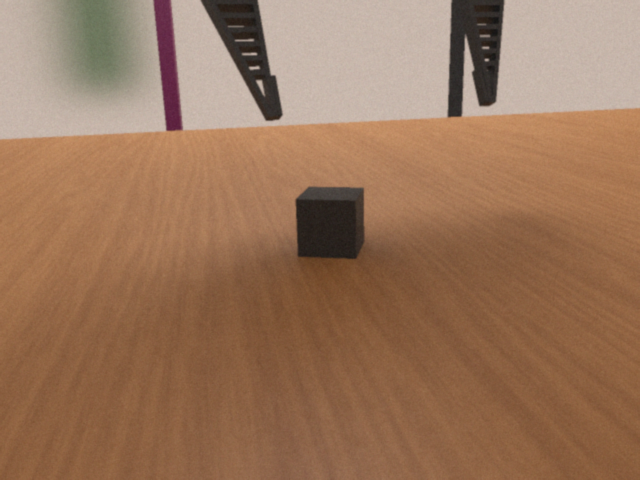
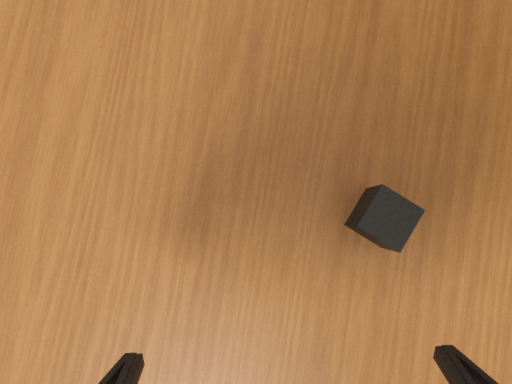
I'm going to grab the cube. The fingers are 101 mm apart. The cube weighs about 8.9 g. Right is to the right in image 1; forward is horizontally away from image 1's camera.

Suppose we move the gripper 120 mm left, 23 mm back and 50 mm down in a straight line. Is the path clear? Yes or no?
No
